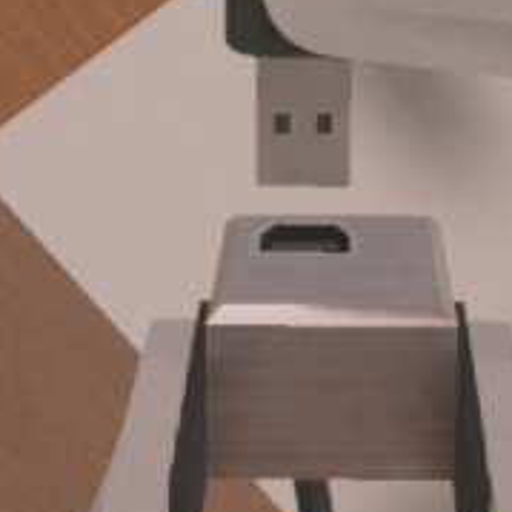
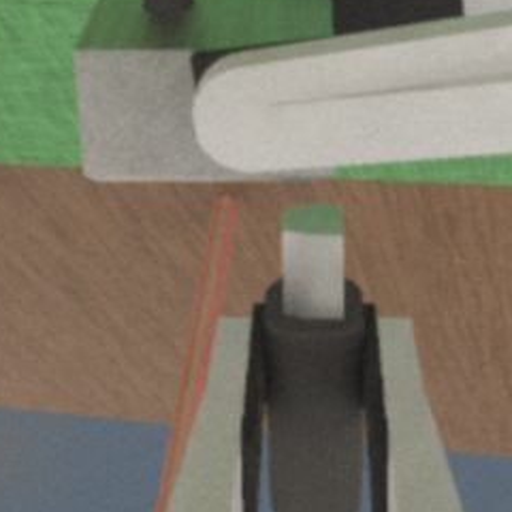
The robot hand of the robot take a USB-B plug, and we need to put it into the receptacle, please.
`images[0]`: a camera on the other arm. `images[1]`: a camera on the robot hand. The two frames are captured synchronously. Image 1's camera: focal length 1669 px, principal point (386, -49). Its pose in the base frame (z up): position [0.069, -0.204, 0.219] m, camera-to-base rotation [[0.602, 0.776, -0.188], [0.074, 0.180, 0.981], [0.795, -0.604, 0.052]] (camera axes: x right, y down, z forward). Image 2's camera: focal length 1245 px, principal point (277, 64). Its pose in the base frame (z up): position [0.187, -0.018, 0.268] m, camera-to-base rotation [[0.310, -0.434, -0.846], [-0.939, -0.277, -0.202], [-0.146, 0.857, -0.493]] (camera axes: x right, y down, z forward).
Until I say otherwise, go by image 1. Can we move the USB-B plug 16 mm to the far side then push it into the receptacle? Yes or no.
Yes. It's already straight, so go ahead.
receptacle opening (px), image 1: (305, 238)
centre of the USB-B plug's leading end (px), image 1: (303, 174)
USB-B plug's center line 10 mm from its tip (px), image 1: (304, 64)
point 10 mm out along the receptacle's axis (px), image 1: (306, 140)
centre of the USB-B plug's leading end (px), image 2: (312, 218)
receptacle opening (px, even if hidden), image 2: (175, 131)
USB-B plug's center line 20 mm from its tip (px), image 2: (314, 355)
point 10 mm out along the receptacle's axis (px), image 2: (179, 205)
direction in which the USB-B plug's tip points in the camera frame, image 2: [-0.02, -0.92, -0.38]
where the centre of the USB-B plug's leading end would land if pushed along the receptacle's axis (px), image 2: (312, 131)
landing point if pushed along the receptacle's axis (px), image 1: (302, 301)
